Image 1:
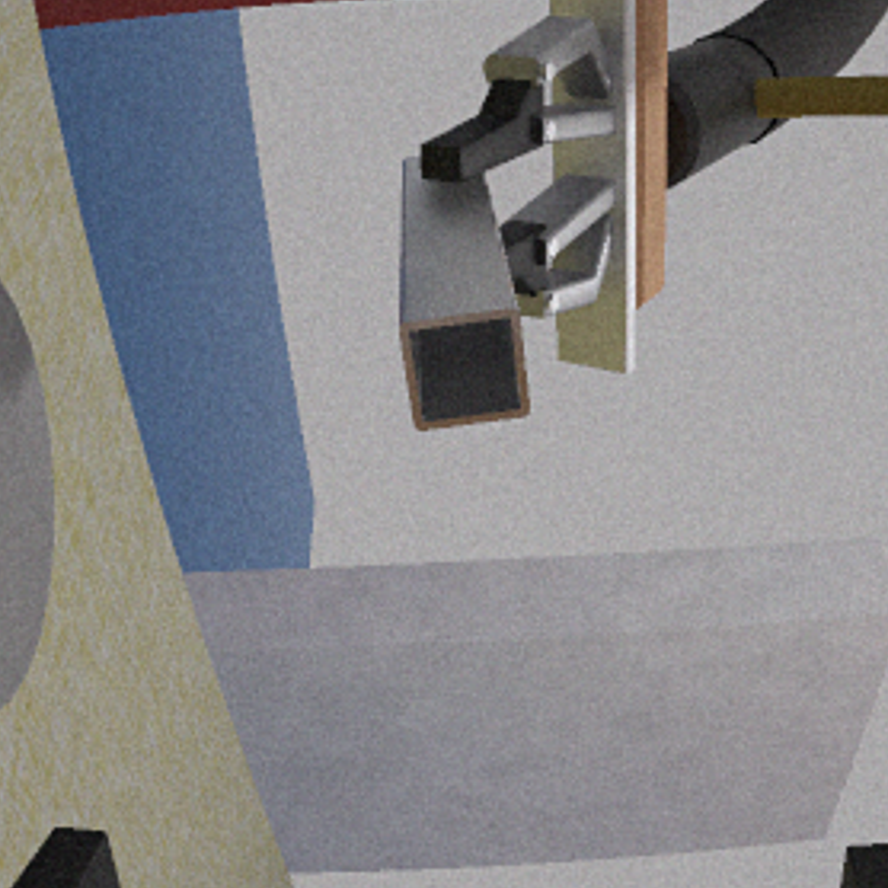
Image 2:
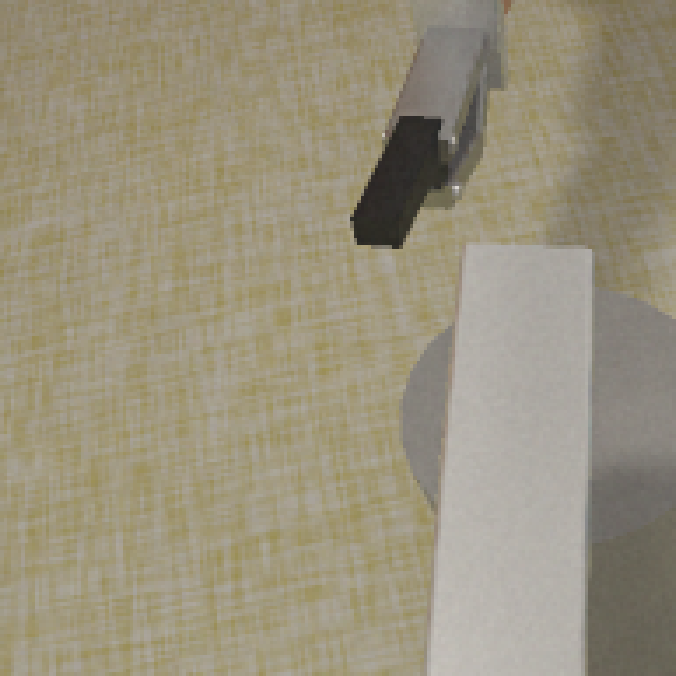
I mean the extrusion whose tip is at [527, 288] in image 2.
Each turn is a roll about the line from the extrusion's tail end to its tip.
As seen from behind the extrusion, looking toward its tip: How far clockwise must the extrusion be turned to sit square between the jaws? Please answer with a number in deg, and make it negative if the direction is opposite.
-4

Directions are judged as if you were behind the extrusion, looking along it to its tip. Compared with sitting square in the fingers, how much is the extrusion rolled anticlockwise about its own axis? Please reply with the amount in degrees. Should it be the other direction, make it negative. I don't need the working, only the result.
-4

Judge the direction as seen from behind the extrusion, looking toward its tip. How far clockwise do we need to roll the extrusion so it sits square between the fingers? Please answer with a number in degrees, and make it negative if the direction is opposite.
-4
